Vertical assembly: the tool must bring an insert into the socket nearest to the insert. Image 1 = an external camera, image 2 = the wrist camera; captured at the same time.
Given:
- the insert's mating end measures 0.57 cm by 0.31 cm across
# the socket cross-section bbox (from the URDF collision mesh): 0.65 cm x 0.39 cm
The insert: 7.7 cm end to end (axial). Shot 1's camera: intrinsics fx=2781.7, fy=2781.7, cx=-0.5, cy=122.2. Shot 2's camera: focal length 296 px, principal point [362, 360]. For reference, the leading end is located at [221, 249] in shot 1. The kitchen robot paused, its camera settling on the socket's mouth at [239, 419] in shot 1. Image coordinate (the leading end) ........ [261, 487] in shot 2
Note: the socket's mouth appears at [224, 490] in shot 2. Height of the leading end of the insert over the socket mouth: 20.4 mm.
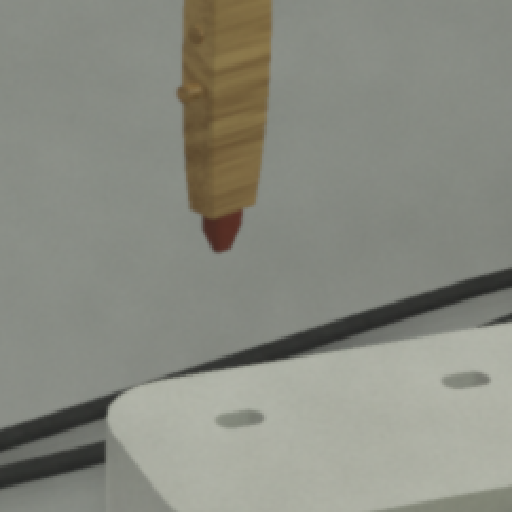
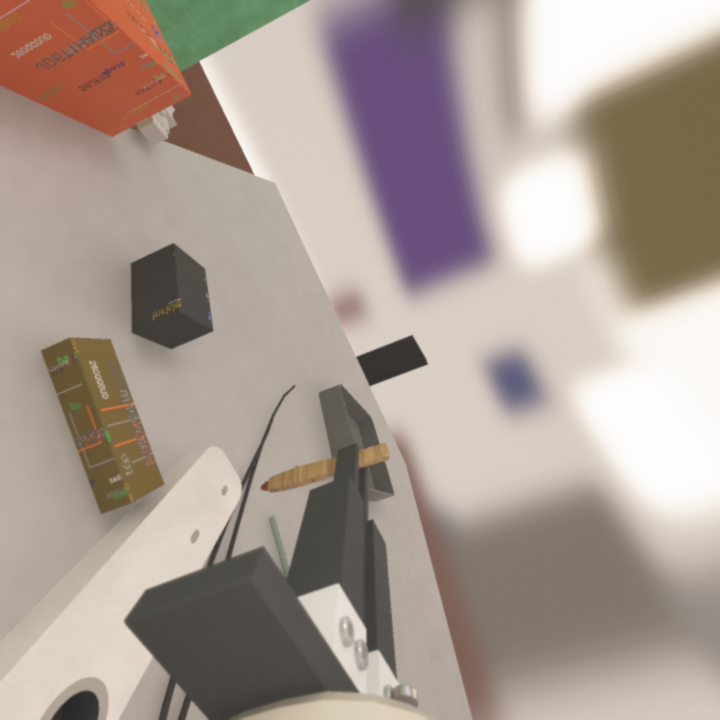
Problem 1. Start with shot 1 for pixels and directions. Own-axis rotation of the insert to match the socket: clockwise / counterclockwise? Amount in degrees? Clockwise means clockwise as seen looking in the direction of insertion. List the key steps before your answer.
Across its leading end, its midline runs from [214, 252] to [228, 247]
Matched to the socket, that would run from [212, 250] to [230, 248]
So it's rolled about 20° counterclockwise
So: Clockwise, 20 degrees
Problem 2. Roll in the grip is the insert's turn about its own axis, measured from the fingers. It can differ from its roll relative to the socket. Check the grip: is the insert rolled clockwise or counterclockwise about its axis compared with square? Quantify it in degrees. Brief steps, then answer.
Across its leading end, its midline runs from [214, 252] to [228, 247]
Square in the fingers, that would run from [212, 250] to [230, 248]
So it's rolled about 22° counterclockwise
So: Counterclockwise, 22 degrees
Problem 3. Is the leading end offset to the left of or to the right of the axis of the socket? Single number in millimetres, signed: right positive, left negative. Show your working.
Leading end at [221, 249], socket at [239, 419]
Gap along the axis ≈ 20.4 mm
Pushed straight in, it lands at [217, 395]
Its miss has a component of 23.6 px left
Scale that way ≈ 8.03 px/mm
Offset = 23.6 / 8.03 = 2.9 mm
So: -2.9
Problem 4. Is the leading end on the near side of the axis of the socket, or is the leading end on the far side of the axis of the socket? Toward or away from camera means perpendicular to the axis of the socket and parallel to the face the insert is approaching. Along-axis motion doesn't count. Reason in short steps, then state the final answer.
Shot 1: leading end at [221, 249], socket at [239, 419]
Shot 2: leading end at [261, 487], socket at [224, 490]
Let g be the gap along the axis, d the offset away from shot 1's camera, and s the offset to the right in shot 1
s ≈ -2.9 mm
In shot 1 it looks 20.6 mm out along the axis: 0.88 g + 0.48 d = 20.6
In shot 2 it looks 5.4 mm across the axis (down is positive): 0.99 d + 0.11 s = 5.4
Solving: g = 20.3 mm, d = 5.8 mm
So: Far side
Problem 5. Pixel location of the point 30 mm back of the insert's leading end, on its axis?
[227, 17]
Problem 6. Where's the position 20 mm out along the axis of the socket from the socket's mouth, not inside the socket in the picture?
[244, 273]
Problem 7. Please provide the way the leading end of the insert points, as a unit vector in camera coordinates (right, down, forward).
[0.00, 0.94, 0.34]
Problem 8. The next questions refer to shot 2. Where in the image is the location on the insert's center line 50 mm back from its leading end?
[342, 464]
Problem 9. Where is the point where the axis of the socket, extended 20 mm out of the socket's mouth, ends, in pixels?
[255, 479]
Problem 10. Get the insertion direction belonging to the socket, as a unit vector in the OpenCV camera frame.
[-0.93, 0.36, 0.11]
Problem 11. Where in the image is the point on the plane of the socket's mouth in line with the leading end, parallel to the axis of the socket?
[230, 498]
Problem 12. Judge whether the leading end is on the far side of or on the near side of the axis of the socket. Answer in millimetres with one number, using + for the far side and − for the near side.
3.6
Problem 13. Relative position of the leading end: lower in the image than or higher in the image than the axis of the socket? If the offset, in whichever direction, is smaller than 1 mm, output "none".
Lower
